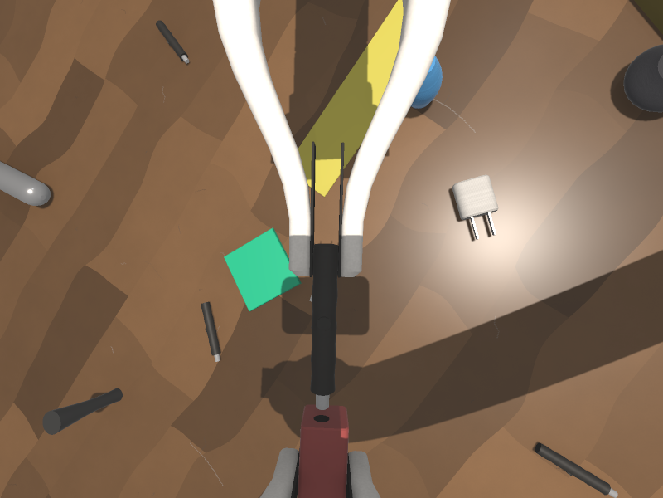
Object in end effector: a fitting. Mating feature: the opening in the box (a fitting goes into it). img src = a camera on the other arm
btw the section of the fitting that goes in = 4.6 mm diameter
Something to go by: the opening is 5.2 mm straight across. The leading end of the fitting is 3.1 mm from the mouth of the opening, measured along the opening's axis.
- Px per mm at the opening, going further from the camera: 1.3
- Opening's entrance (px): [321, 418]
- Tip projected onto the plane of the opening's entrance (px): [321, 415]
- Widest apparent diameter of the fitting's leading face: 13 px
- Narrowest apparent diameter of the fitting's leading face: 8 px
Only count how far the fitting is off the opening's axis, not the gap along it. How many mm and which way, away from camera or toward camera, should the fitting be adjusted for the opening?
2 mm toward the camera.
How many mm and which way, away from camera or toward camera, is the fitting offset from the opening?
2 mm away from the camera.
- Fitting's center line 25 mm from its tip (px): [323, 336]
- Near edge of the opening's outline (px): [321, 422]
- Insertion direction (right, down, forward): [-0.04, 1.00, -0.03]
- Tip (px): [322, 406]
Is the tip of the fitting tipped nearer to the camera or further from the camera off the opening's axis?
Further
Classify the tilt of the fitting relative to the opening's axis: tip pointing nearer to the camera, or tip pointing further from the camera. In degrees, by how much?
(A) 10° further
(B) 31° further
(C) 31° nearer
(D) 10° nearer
A
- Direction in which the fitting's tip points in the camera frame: [-0.02, 0.99, 0.14]
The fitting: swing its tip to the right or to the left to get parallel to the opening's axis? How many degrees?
1° left
